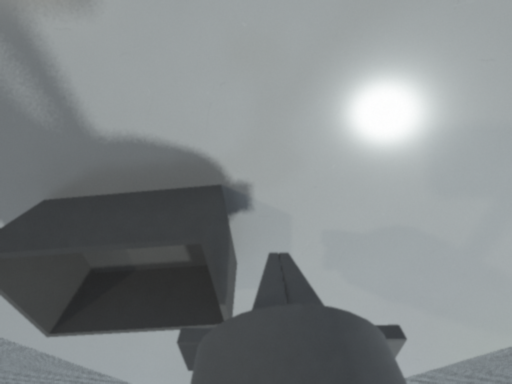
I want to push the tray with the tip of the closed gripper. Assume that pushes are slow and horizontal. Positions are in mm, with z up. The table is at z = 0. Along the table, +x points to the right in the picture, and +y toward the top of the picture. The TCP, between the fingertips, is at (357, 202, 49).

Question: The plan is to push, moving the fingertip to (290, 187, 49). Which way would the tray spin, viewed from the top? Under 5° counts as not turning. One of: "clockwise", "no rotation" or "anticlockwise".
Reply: no rotation

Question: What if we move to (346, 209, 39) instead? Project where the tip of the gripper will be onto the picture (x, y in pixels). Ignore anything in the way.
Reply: (260, 239)

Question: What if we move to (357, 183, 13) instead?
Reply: (273, 241)
